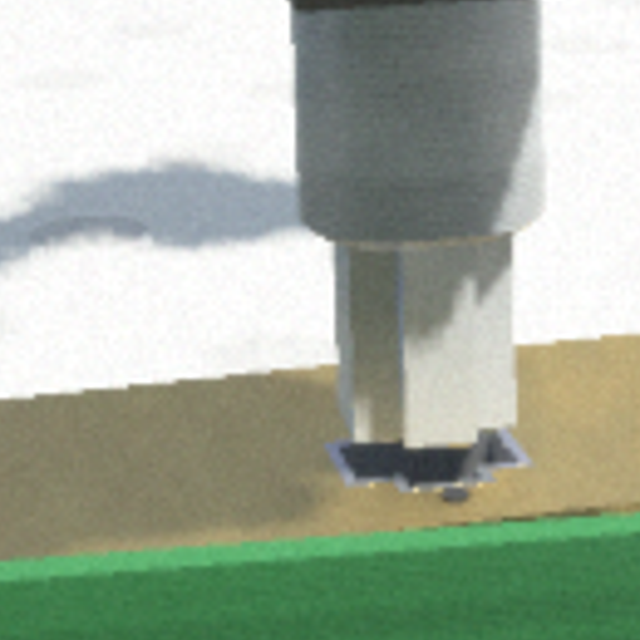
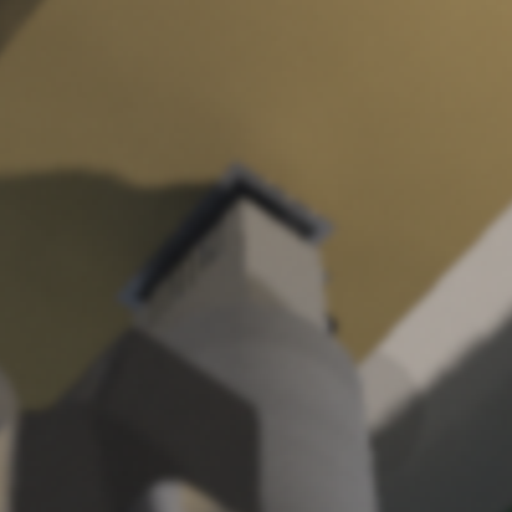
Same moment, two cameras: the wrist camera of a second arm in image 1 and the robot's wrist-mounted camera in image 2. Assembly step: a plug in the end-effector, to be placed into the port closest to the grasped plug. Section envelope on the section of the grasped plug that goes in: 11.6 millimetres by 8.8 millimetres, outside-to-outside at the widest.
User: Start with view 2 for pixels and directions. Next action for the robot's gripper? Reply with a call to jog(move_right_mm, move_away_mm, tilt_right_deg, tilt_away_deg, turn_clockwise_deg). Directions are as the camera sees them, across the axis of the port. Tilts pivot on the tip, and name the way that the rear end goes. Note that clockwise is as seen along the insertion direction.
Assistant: jog(0.0, 0.0, 0, 0, -2)
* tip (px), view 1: (426, 420)
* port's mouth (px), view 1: (426, 454)
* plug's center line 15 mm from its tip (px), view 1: (421, 218)
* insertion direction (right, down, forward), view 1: [0.03, 0.95, 0.30]
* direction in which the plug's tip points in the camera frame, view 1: [0.02, 0.95, 0.30]
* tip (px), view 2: (225, 282)
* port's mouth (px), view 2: (225, 262)
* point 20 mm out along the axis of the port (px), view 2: (230, 435)
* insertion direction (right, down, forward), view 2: [-0.04, -0.59, 0.81]
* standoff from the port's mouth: 2.6 mm
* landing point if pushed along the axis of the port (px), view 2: (225, 262)
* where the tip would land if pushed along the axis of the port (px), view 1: (427, 454)
